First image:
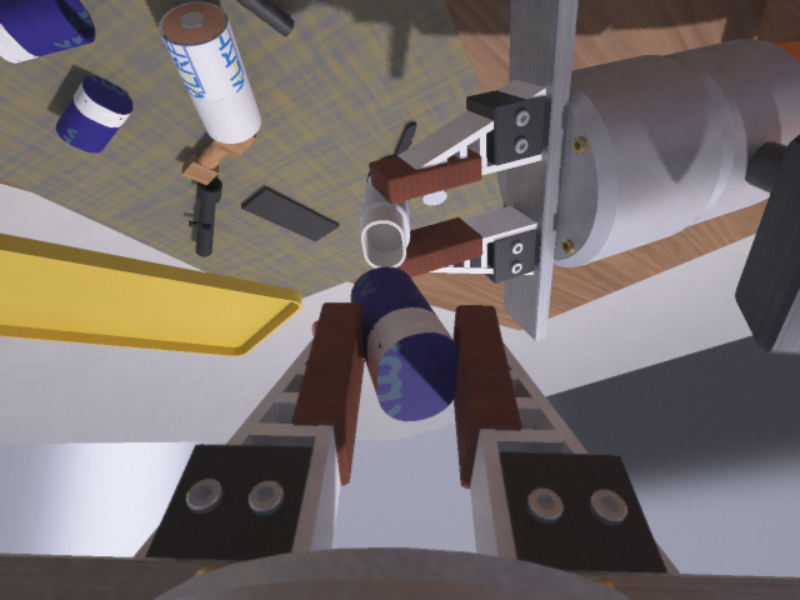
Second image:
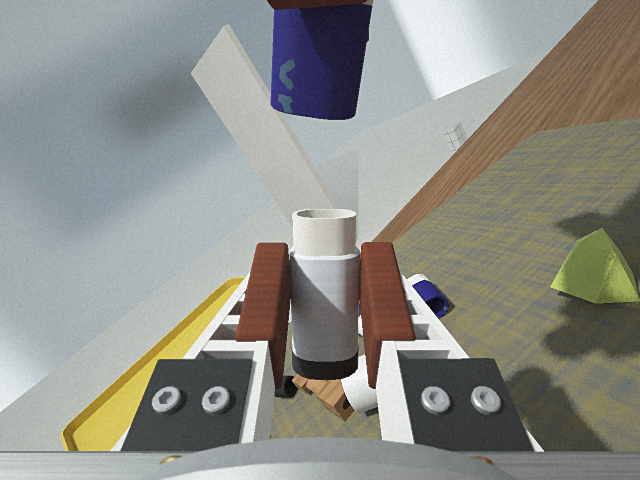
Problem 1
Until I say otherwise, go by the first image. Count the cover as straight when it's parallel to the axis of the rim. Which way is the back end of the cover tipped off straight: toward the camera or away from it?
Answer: The back end is tipped toward the camera.

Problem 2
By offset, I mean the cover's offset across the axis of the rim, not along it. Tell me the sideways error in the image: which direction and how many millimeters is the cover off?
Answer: Right, 1.0 mm

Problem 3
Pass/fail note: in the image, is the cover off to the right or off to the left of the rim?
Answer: Off to the right

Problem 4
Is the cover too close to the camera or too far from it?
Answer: Too far

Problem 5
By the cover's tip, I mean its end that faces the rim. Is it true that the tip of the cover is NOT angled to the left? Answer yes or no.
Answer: no

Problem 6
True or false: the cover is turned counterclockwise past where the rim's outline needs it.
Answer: False
